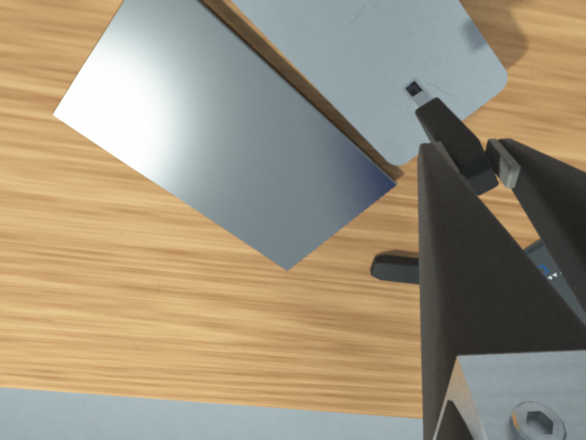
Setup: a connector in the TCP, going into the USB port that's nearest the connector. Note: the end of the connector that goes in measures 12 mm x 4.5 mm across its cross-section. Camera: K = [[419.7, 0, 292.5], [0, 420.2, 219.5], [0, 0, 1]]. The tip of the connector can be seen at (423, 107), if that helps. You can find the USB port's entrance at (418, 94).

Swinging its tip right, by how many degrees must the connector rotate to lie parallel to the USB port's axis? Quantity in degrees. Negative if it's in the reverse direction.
2
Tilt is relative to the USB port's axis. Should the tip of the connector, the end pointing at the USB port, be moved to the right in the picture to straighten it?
Yes
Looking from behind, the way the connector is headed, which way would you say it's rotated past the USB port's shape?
Clockwise.
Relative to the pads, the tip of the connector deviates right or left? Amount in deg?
left, 2 deg
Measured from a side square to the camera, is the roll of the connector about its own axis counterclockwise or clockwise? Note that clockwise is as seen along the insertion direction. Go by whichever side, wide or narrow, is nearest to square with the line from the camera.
clockwise
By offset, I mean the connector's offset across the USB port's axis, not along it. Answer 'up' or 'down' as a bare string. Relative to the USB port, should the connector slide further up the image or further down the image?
down
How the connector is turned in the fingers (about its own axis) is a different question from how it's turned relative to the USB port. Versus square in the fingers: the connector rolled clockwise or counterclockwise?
counterclockwise
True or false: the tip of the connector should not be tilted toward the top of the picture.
False
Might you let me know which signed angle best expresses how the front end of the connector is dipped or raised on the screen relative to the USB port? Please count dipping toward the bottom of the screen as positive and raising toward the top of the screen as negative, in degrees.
+2°
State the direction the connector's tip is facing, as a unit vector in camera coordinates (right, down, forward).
[-0.04, -0.57, 0.82]
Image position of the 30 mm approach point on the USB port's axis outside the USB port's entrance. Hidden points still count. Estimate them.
(438, 125)
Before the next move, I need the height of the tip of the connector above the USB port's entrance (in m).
0.030 m
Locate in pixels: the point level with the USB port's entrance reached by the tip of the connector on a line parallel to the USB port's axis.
(405, 79)
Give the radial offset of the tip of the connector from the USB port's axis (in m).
0.009 m
